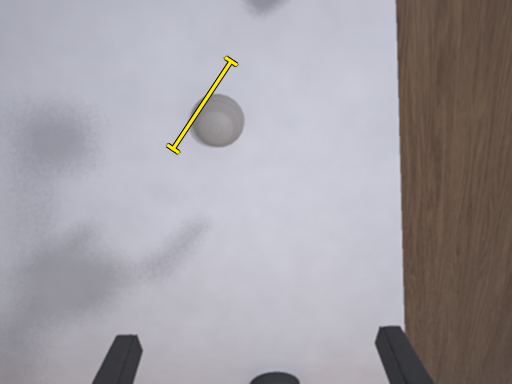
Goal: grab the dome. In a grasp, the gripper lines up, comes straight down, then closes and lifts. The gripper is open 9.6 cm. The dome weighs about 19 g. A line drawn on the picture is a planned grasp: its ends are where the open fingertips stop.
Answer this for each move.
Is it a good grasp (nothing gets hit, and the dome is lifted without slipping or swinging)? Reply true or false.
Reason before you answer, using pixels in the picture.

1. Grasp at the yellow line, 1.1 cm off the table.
Open fingertips: (173, 148) and (231, 61)
Way in: clear.
The fingers overlap it by 0.9 cm from their tips.
They only catch its edge, so the first finger pushes it aside.
Answer: false
